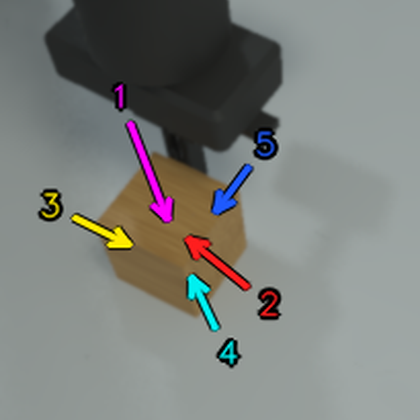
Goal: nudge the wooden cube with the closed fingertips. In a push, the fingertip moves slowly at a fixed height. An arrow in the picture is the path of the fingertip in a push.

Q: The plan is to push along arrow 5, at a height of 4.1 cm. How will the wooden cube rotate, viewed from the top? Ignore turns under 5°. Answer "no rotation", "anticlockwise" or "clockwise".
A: clockwise
